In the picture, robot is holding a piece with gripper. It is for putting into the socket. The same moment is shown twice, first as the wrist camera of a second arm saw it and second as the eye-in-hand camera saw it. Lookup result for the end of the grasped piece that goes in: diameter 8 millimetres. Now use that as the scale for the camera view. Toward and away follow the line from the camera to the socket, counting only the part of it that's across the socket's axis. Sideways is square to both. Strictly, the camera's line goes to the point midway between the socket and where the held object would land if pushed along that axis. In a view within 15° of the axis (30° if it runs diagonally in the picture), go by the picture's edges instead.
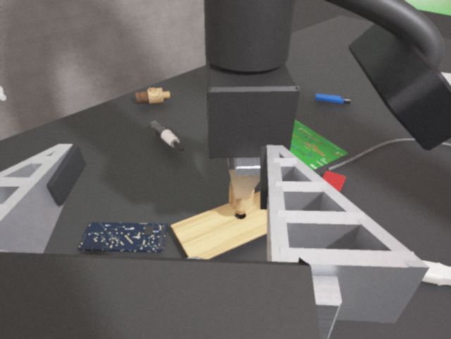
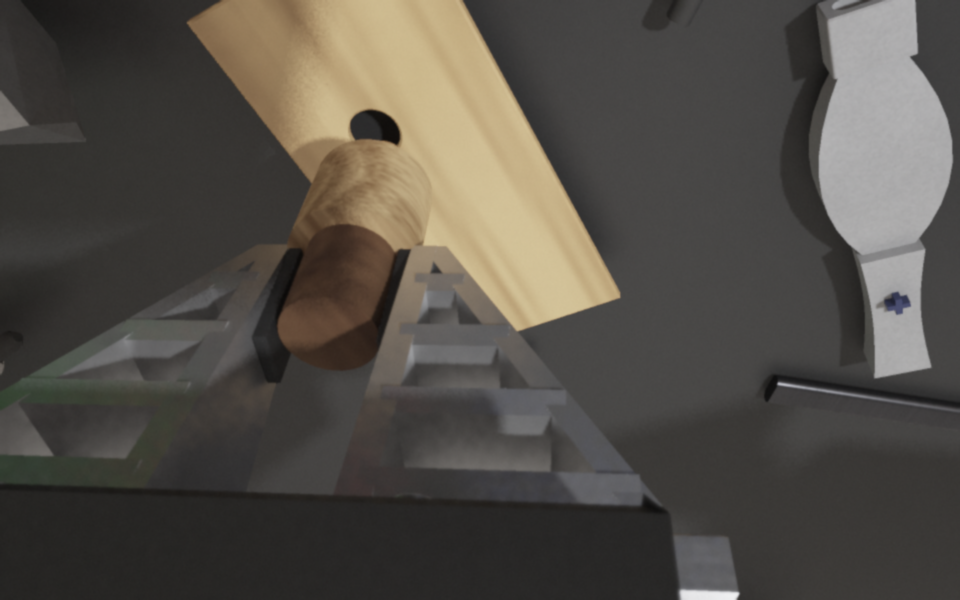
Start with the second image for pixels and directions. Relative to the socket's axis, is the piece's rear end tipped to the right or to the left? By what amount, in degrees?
0°
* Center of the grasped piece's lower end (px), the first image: (240, 210)
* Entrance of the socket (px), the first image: (240, 214)
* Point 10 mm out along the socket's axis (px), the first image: (241, 205)
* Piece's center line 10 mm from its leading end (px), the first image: (241, 201)
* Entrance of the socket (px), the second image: (373, 134)
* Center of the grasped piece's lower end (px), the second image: (383, 161)
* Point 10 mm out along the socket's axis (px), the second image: (362, 166)
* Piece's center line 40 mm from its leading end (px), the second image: (330, 330)
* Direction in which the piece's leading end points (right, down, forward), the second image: [0.07, -0.66, 0.74]
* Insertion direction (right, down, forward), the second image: [0.08, -0.66, 0.74]
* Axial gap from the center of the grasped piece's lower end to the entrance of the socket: 8 mm
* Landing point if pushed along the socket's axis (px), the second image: (391, 137)
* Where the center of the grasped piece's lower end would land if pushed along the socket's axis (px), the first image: (240, 217)
